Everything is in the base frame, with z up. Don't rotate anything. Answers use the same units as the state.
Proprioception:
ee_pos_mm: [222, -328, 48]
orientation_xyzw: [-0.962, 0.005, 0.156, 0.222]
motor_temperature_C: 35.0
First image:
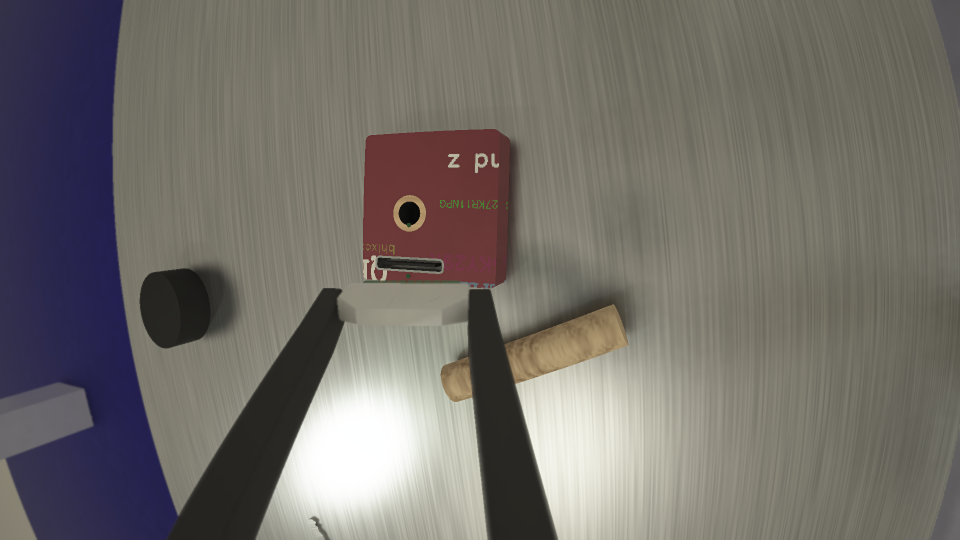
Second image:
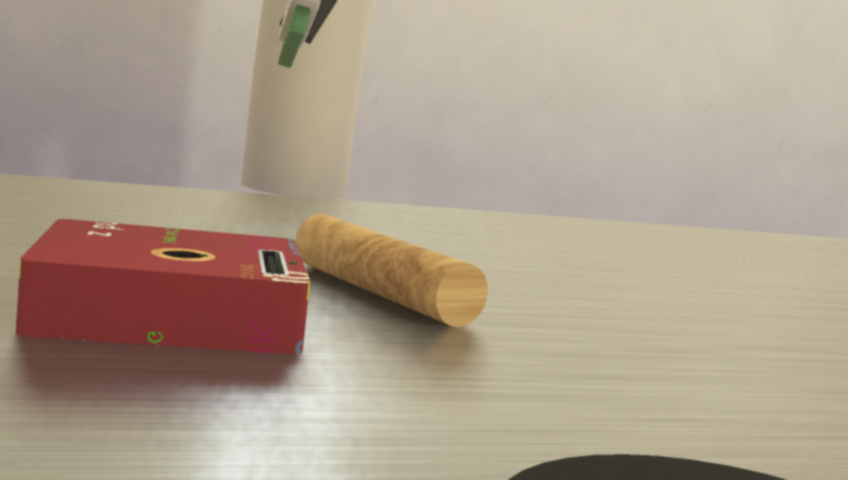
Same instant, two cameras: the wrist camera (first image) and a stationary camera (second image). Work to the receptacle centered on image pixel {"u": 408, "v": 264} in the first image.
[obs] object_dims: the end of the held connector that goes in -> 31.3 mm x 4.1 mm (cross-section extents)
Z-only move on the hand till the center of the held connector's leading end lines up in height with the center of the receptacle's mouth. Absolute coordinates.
[222, -328, -6]

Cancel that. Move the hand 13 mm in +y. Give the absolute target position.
[222, -315, 48]
